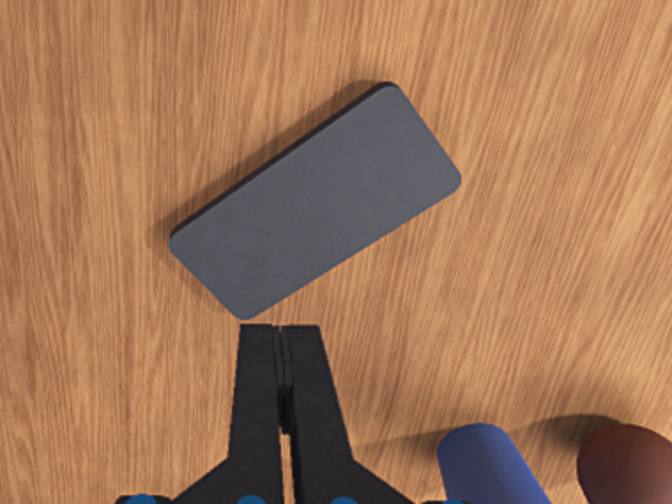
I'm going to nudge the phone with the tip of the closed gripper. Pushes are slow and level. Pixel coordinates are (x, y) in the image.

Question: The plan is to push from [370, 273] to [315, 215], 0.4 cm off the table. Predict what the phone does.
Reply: It slides along with almost no turn.
